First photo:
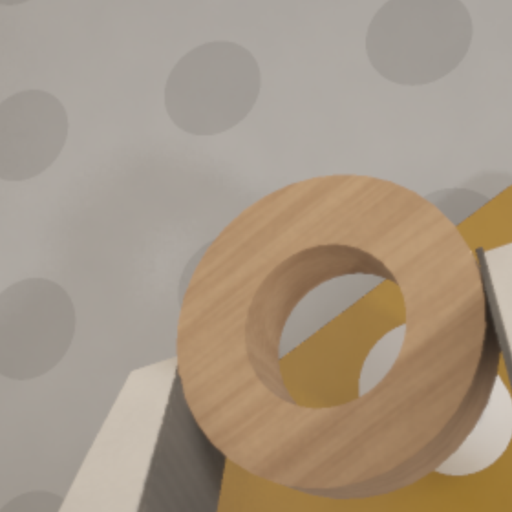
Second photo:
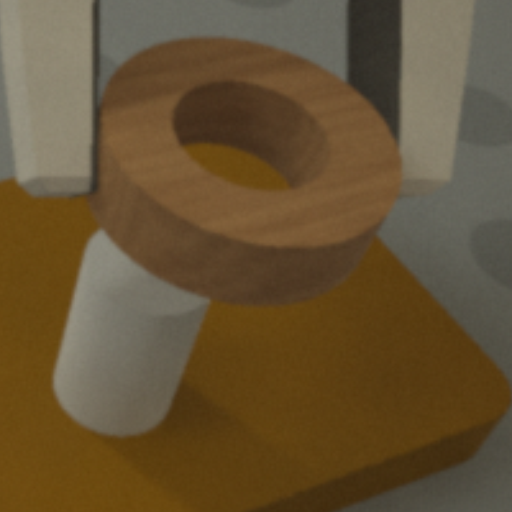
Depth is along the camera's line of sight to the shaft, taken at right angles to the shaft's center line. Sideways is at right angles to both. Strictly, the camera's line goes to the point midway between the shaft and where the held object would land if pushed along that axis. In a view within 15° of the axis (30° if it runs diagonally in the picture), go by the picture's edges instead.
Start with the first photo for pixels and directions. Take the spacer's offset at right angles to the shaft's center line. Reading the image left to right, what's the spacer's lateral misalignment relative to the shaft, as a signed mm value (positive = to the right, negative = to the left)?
-5.9 mm
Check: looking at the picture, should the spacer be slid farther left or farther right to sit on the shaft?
Farther right
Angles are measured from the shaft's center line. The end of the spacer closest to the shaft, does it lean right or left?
It leans right.
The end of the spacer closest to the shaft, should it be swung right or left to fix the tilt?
It should be swung left.
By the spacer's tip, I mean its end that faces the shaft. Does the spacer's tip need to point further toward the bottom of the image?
No
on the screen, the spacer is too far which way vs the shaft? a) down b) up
b
